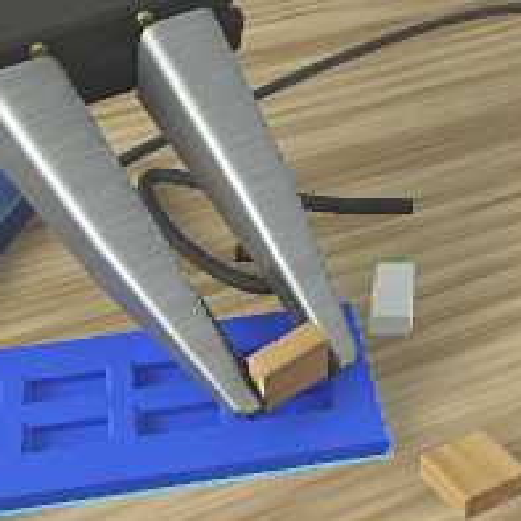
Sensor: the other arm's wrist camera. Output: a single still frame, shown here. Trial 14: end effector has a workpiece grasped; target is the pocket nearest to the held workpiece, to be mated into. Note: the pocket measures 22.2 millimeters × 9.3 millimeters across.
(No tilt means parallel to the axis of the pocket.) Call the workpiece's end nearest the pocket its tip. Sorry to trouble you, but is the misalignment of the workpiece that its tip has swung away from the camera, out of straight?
Yes
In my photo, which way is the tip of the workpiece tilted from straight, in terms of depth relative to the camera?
Away from the camera
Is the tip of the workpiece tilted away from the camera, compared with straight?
Yes
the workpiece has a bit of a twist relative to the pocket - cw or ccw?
ccw
